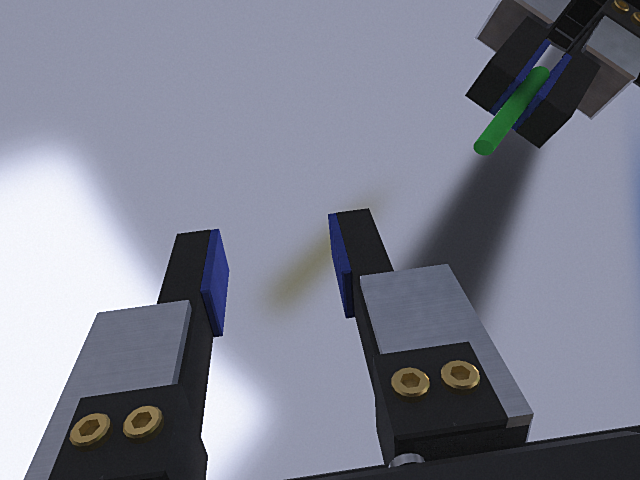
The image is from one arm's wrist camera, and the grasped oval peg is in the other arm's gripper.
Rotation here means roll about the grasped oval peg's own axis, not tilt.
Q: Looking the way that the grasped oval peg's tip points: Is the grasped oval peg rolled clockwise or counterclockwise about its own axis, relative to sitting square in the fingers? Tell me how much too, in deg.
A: counterclockwise, 11°
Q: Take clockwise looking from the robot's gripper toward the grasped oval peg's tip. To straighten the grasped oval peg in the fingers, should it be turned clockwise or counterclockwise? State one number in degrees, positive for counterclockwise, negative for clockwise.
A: -11
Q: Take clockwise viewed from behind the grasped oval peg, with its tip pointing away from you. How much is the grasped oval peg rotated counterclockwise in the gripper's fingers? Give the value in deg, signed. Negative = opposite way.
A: 11
